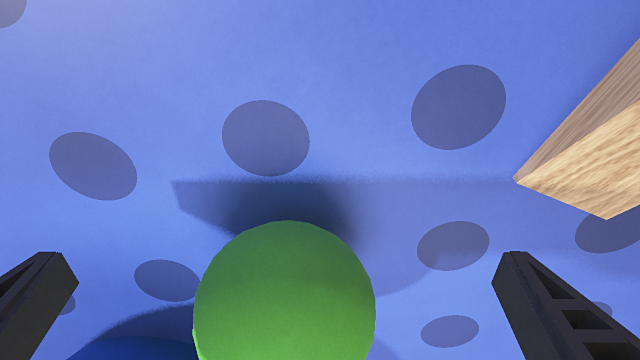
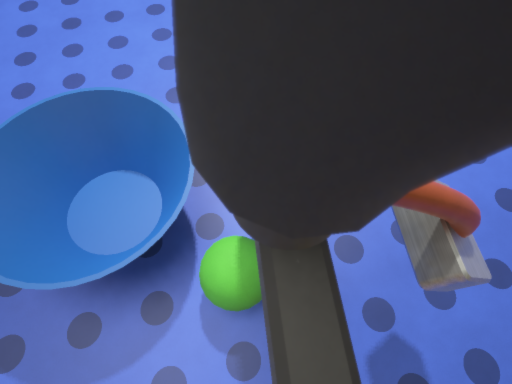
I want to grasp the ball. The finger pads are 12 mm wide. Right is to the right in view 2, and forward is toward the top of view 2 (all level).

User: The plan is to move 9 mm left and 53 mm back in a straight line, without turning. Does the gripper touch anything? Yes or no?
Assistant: Yes
